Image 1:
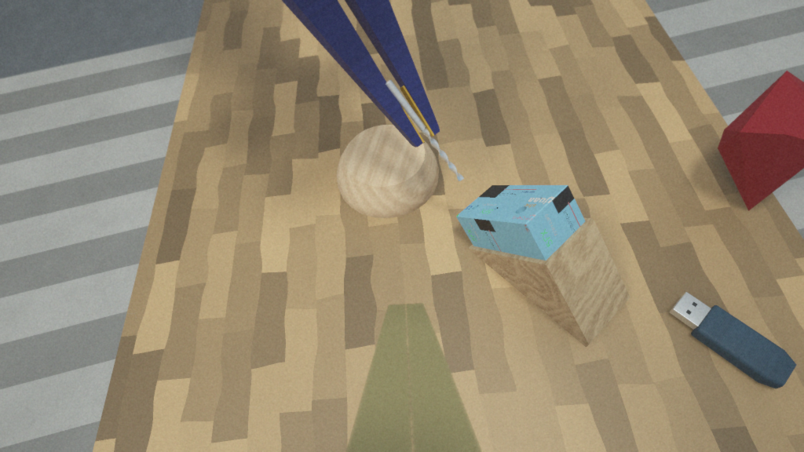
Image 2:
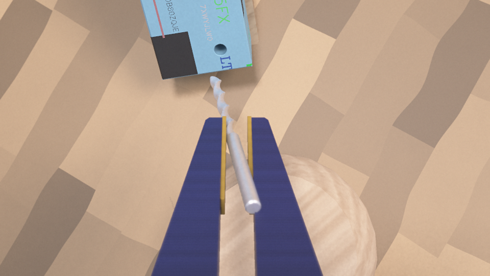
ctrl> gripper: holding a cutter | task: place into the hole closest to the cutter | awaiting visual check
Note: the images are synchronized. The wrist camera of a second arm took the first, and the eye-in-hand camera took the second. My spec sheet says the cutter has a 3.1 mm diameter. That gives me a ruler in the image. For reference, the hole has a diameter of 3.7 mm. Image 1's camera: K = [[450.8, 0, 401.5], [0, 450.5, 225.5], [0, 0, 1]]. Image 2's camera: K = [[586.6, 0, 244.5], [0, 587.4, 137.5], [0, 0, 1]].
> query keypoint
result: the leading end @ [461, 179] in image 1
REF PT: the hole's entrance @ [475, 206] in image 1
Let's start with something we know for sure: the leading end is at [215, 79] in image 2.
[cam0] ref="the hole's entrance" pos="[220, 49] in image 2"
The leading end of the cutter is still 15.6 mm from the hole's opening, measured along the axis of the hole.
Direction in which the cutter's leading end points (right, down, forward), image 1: [0.60, 0.68, 0.43]
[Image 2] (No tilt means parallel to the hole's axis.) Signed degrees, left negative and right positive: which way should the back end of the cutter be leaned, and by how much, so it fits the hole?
-8°
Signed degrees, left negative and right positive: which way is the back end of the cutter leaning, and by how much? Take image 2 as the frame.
+8°
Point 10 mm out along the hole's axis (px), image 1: [465, 190]
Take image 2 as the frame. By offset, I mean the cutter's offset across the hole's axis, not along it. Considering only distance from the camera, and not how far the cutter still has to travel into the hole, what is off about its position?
It is too far from the camera
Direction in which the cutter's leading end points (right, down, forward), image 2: [-0.16, -0.49, 0.86]
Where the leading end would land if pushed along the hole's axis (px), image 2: [216, 53]
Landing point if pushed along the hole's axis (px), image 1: [475, 205]
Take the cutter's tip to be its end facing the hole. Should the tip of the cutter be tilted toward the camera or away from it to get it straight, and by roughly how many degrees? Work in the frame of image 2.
Toward the camera, 6°
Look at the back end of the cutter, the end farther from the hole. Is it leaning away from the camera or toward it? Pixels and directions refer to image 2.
Toward it
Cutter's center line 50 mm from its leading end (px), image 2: [245, 180]
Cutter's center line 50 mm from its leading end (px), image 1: [400, 98]
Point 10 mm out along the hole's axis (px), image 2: [219, 66]
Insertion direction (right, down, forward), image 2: [-0.01, -0.57, 0.82]
